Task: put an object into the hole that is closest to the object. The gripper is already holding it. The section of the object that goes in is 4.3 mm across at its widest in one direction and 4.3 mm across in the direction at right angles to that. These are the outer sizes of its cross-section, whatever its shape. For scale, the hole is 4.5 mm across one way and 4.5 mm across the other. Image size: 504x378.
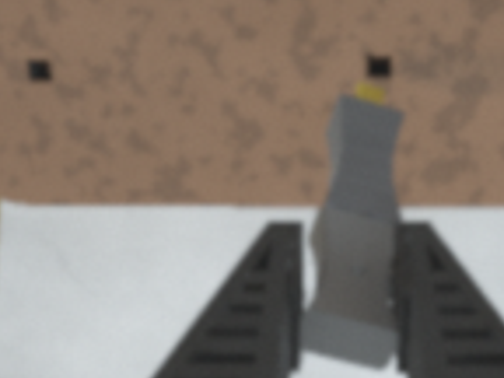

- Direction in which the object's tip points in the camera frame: [0.07, -0.61, 0.79]

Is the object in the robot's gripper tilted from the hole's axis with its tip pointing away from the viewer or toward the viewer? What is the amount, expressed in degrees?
5 degrees toward

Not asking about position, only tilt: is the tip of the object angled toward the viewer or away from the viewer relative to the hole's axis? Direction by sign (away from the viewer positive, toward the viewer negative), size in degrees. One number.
-5

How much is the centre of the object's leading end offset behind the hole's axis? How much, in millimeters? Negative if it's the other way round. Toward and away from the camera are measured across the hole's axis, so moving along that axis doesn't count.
0.4
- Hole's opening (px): [379, 67]
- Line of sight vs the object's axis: 30 degrees
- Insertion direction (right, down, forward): [0.01, -0.53, 0.85]

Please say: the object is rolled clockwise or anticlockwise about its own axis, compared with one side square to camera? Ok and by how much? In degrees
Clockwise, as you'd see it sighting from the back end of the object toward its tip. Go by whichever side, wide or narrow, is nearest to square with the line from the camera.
Unclear from this view: somewhere between 25 degrees clockwise and 11 degrees anticlockwise. I'd look again from closer, or from another side.
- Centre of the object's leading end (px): [367, 95]
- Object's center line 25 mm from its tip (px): [359, 187]

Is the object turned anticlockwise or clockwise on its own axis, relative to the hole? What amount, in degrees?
Can't tell exactly from this view: probably between 44 degrees clockwise and 8 degrees clockwise. A closer look or another angle would help.
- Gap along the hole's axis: 10.4 mm

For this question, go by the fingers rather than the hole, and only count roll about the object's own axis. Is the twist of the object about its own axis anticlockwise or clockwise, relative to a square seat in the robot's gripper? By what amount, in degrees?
Unclear from this view: somewhere between 32 degrees clockwise and 4 degrees anticlockwise. I'd look again from closer, or from another side.

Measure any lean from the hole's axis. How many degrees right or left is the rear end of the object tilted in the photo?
4° left.

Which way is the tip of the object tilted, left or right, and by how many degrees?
Right, 4 degrees
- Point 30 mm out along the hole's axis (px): [386, 150]
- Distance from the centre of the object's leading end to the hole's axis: 2.3 mm
